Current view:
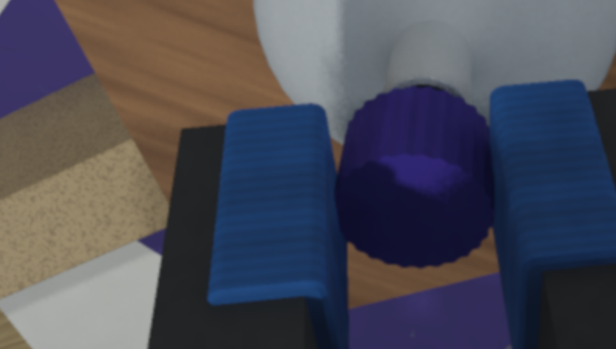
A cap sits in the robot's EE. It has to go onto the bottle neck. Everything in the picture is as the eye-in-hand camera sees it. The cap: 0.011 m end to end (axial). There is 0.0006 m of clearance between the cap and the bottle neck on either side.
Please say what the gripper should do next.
Swing the cap's tail end 10.8 deg toward the camera, pivoting on its leading end. Then slide it straight on.
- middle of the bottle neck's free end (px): [423, 117]
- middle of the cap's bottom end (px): [419, 144]
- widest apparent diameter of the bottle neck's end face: 91 px
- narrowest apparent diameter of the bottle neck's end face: 78 px
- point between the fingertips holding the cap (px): [413, 165]
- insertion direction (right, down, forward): [0.03, -0.44, 0.90]
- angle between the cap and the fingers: 9.7 deg
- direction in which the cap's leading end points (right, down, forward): [0.03, -0.60, 0.80]
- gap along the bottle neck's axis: 0.70 cm
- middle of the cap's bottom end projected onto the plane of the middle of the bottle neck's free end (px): [423, 115]
